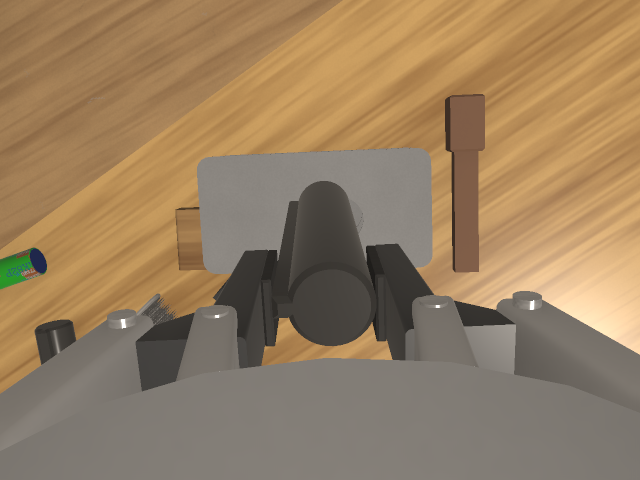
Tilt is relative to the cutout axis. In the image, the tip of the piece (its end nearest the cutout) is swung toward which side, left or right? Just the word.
left

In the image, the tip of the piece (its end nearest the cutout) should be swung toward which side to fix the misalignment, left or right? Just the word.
right

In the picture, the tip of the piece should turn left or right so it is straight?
right

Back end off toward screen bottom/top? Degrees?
Toward screen bottom, 6°

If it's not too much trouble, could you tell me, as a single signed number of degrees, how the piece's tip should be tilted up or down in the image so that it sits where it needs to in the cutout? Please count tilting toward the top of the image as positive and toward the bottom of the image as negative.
-6°

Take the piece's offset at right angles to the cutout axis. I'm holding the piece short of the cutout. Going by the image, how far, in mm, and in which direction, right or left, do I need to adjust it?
6 mm, right

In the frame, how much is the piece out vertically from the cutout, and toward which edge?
10 mm, toward the top edge

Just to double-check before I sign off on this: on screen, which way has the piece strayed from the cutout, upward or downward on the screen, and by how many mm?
Upward, 10 mm
